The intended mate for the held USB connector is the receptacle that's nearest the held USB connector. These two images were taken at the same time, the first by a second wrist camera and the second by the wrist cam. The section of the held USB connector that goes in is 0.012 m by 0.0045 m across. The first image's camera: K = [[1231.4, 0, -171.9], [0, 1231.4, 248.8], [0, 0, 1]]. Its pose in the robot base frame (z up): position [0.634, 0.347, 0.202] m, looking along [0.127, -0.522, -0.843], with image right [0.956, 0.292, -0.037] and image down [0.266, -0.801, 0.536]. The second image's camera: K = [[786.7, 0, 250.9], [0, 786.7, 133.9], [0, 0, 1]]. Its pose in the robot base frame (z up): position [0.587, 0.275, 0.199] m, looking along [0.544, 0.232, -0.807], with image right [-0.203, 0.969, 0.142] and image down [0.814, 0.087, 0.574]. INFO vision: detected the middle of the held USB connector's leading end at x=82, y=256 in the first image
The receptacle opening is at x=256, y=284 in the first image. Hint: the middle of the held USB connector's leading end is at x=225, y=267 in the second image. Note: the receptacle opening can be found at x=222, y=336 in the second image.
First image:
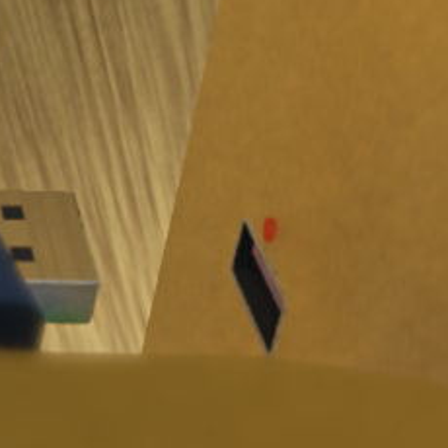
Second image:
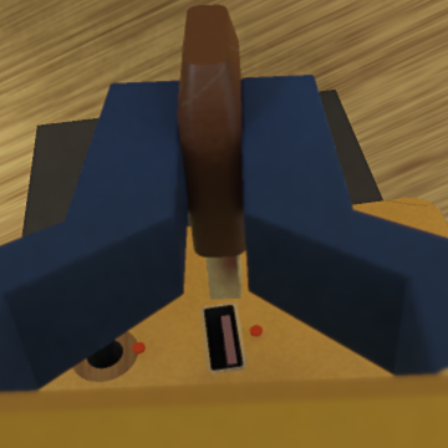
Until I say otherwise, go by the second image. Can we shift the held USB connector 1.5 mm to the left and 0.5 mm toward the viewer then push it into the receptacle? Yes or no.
No. Swing the held USB connector's tail end 4° away from the viewer, pivoting on its tip. Roll it 7° anticlockwise, as seen from its tail end. Then make that move, and guide it straight in.

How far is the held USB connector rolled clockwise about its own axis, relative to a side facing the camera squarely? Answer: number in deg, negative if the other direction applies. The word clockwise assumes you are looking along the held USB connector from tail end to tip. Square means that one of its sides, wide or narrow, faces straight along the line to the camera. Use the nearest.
4
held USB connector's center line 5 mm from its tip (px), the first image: x=21, y=254
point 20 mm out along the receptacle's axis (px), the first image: x=12, y=271
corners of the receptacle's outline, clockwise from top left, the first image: x=244, y=219, x=285, y=303, x=269, y=355, x=231, y=268
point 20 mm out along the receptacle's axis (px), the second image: x=212, y=243
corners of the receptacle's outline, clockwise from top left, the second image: x=203, y=308, x=233, y=304, x=243, y=366, x=211, y=371
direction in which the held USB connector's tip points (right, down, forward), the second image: [0.03, 0.77, 0.64]
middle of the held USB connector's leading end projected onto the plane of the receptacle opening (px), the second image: x=232, y=332
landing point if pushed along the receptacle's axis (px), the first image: x=259, y=265

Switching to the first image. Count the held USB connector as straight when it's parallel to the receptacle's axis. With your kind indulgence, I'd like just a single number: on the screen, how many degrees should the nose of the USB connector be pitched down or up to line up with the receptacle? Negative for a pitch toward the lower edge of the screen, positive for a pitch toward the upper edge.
-2°

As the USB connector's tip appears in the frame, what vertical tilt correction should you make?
Tip tilted down
